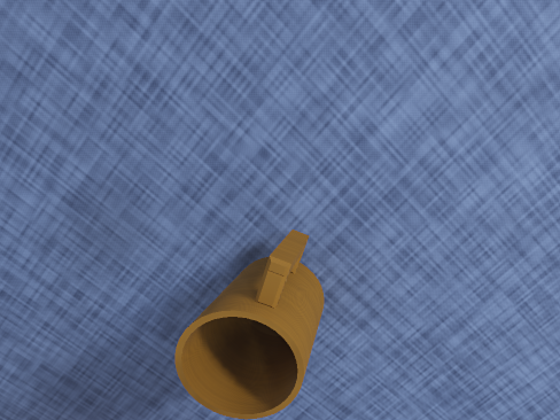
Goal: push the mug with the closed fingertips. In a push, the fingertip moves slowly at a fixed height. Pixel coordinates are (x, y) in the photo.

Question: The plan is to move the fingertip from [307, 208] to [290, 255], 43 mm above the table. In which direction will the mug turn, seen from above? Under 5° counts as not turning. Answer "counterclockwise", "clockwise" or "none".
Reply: none
